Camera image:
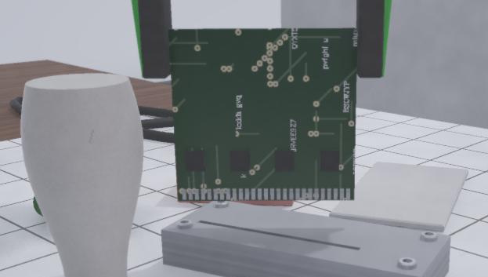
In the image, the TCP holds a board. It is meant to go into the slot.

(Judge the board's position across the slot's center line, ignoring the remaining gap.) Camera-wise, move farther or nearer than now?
Nearer
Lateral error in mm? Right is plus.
-3 mm
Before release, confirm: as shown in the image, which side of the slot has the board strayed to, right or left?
Left
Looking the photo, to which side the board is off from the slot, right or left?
Left
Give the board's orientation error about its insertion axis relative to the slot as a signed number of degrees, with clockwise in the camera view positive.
-25°
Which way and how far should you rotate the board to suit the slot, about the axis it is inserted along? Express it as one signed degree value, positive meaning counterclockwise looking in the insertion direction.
-25°
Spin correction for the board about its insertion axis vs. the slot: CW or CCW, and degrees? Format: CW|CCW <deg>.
CW 25
